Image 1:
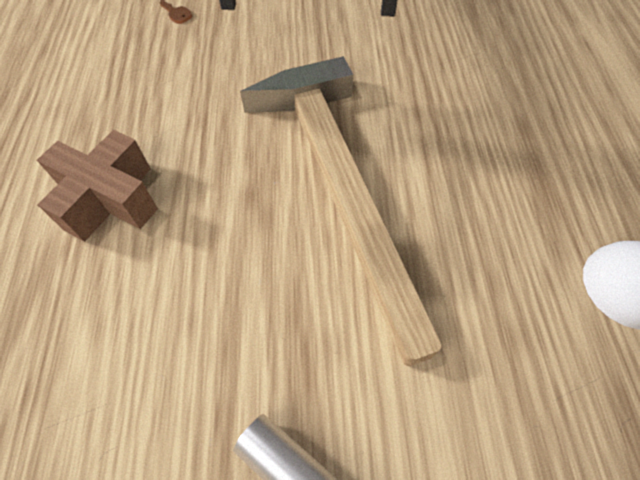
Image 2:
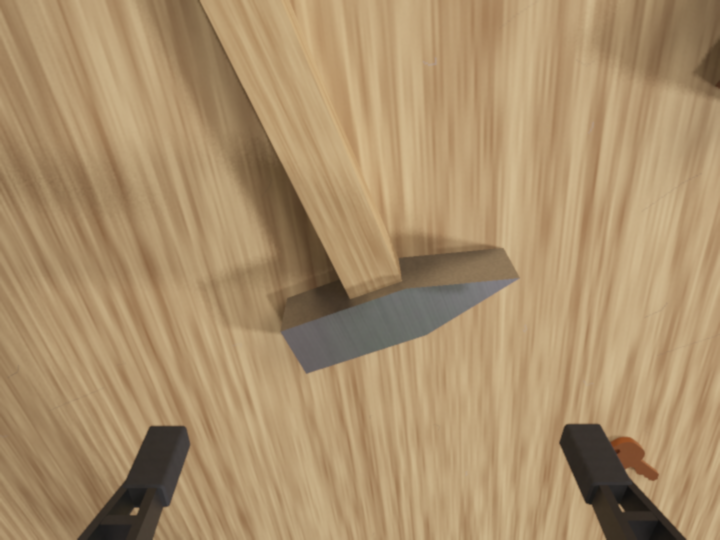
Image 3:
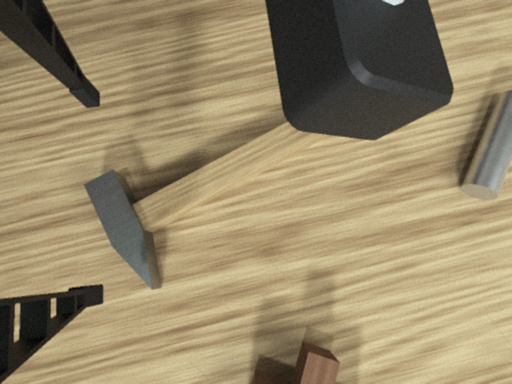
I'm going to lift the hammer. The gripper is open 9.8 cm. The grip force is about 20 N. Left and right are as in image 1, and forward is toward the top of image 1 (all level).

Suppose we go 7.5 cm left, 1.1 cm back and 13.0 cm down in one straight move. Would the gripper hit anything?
Yes.
